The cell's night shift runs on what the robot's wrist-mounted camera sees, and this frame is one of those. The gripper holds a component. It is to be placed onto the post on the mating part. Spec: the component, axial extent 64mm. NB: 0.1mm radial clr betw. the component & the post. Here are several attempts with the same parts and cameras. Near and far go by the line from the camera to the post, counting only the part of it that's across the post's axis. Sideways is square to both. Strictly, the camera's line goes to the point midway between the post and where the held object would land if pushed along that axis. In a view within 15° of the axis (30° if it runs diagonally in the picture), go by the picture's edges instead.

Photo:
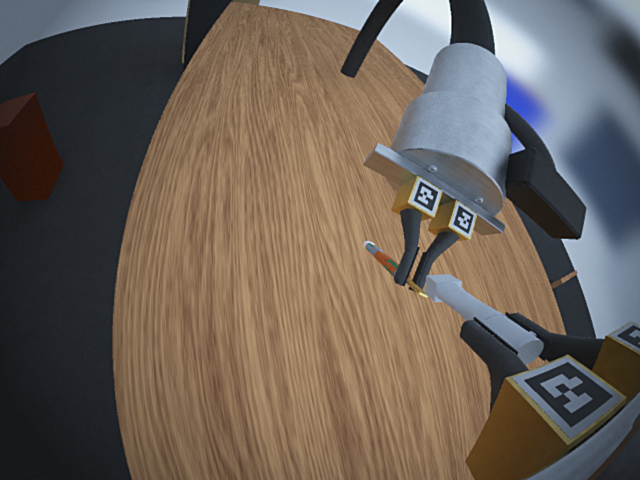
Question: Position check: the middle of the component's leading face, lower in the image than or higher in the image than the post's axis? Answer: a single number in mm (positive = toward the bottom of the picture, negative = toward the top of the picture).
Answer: -8.3
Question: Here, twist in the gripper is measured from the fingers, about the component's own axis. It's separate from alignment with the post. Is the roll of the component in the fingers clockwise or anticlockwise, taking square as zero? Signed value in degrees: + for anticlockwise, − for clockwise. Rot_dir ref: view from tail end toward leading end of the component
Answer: 0
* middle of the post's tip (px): (423, 295)

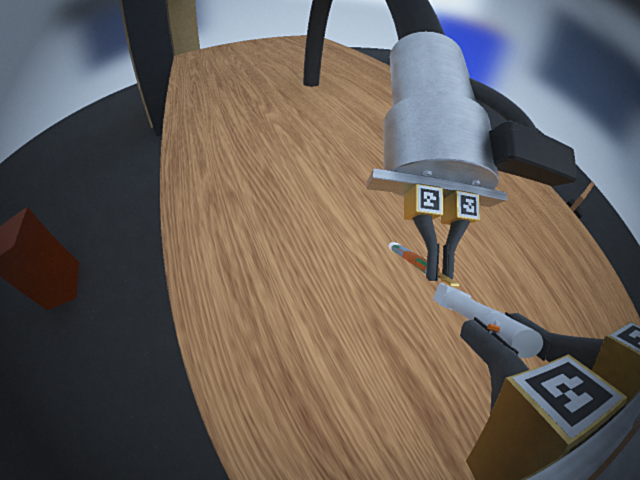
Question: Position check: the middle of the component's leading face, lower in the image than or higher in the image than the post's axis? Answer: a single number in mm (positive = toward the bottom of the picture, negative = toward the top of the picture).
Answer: 6.5
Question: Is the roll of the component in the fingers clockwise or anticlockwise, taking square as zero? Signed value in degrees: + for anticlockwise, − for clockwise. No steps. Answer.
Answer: -22
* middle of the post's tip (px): (455, 285)

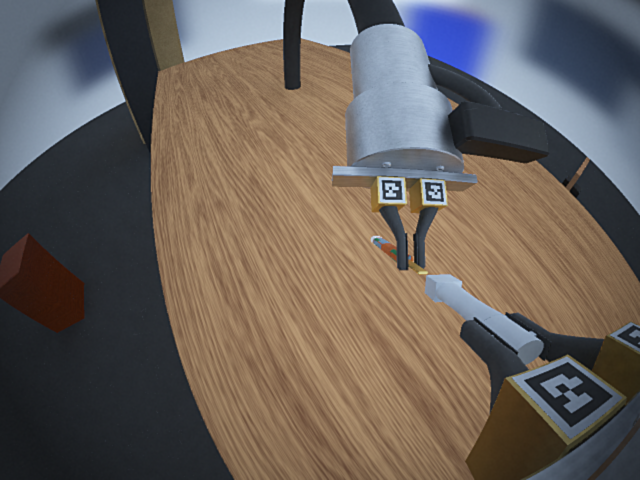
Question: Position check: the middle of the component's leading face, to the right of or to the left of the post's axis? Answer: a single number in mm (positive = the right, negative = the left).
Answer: 0.0
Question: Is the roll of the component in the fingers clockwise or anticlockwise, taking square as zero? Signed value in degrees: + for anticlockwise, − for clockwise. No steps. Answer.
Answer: 0
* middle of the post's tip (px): (423, 273)

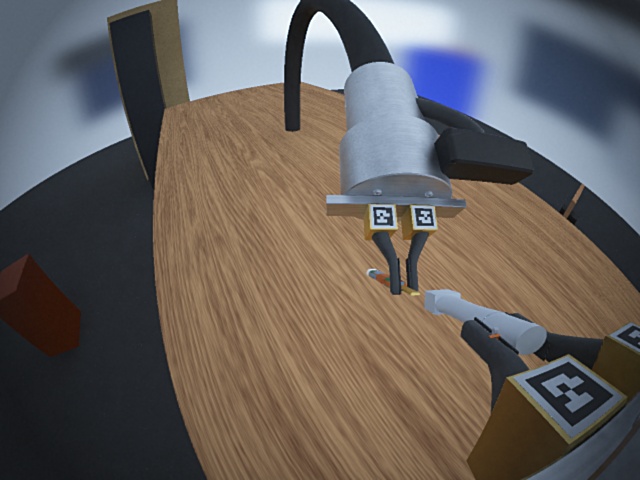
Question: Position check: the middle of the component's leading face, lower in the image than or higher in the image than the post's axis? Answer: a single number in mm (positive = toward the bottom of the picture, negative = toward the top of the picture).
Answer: -2.4
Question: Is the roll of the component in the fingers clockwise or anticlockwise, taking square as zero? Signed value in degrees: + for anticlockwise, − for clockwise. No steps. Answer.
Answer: 0
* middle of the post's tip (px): (415, 294)

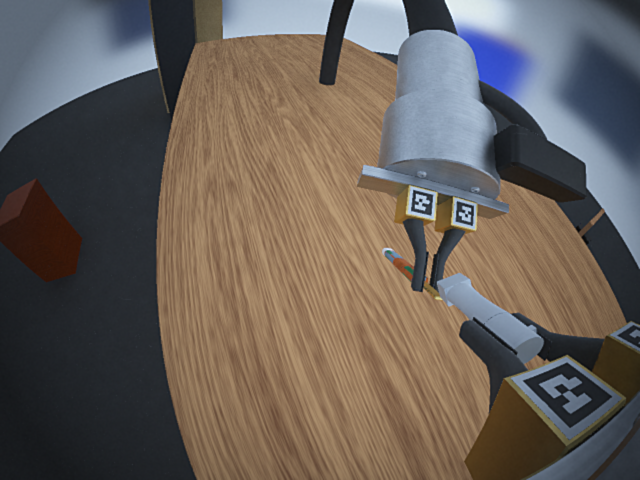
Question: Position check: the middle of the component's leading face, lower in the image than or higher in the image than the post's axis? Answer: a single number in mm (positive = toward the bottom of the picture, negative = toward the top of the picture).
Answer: -8.2
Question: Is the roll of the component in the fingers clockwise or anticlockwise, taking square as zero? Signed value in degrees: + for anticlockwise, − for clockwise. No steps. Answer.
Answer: 20
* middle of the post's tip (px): (439, 298)

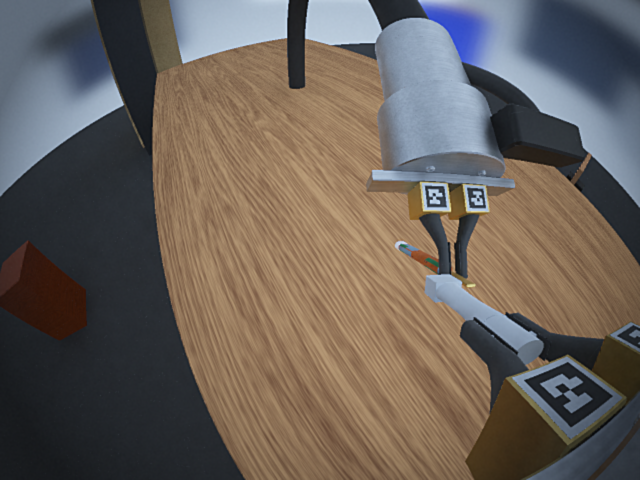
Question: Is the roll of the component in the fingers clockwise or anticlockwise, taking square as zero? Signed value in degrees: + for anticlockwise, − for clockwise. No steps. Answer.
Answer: 0
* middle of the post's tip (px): (471, 286)

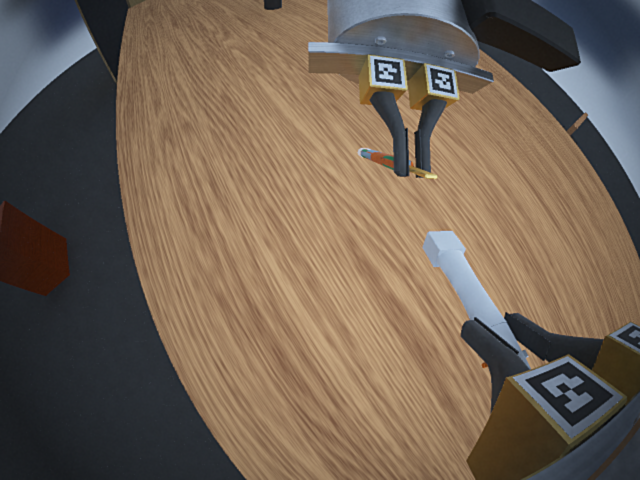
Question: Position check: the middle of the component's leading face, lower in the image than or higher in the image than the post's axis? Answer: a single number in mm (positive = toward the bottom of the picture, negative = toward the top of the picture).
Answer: 20.2
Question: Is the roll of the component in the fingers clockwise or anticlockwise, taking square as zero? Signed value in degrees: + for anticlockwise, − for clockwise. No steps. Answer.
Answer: -2
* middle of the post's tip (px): (431, 176)
